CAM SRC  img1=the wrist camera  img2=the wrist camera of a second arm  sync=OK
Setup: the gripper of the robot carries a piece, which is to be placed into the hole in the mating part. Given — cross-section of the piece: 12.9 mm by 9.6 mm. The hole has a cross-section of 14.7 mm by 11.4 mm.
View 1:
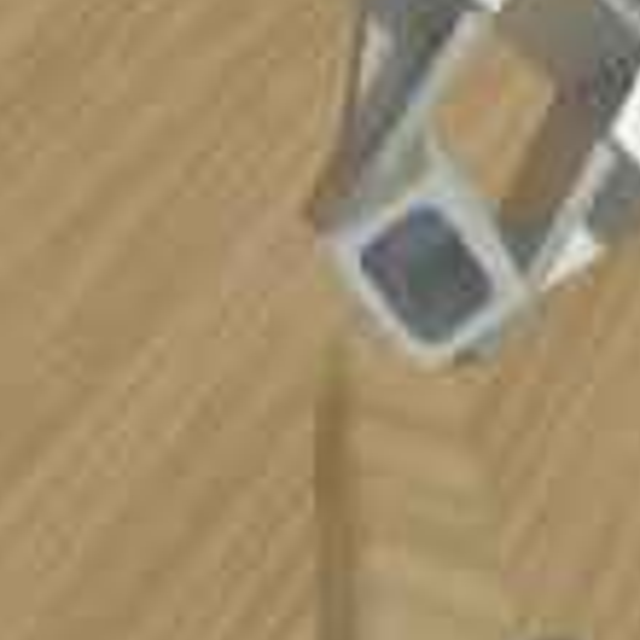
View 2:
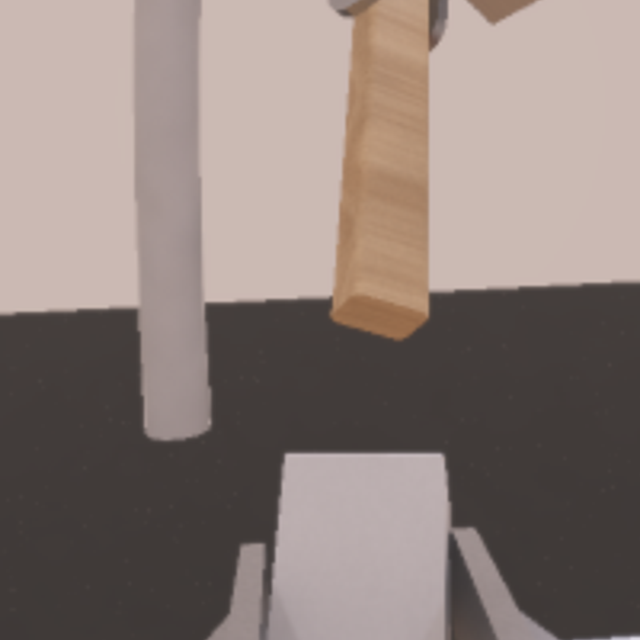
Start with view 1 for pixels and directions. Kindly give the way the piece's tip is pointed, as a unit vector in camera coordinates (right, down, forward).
[-0.07, -0.03, 1.00]
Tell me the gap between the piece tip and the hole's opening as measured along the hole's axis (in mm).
27.0
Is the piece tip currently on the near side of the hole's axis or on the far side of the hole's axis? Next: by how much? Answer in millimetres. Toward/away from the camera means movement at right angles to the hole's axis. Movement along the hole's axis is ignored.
4.0 mm to the far side
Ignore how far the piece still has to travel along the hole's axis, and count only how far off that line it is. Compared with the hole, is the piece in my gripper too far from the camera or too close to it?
It's too far from the camera.
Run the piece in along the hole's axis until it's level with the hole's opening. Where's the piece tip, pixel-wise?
(374, 321)
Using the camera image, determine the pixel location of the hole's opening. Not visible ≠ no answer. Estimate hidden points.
(427, 276)
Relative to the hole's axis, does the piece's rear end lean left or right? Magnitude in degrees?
0°
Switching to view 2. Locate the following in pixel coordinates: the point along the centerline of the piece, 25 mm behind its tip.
(384, 182)
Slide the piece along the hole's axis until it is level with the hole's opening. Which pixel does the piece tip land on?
(372, 500)
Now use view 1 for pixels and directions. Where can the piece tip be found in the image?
(384, 399)
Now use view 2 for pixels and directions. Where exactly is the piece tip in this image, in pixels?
(379, 317)
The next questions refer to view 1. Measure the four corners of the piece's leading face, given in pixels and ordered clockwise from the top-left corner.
(342, 334), (460, 375), (426, 463), (308, 422)
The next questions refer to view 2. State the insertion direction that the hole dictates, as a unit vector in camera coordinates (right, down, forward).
[-0.05, 0.76, -0.65]
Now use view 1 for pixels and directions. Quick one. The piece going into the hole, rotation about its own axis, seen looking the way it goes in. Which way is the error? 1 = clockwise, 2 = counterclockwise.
2
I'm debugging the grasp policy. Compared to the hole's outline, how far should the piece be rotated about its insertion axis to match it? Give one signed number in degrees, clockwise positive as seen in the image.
33°
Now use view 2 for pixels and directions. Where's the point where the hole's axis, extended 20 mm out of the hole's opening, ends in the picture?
(376, 333)
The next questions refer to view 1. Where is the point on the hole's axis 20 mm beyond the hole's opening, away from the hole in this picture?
(440, 327)
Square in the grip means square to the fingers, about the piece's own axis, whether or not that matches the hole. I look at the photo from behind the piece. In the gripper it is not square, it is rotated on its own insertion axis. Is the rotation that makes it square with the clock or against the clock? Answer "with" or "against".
against
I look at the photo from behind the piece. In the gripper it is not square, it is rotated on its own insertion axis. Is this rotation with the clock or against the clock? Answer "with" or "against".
with
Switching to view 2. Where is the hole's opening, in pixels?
(370, 477)
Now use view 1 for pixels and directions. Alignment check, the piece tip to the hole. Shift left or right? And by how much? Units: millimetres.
7.1 mm right
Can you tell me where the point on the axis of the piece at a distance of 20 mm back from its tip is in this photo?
(394, 473)
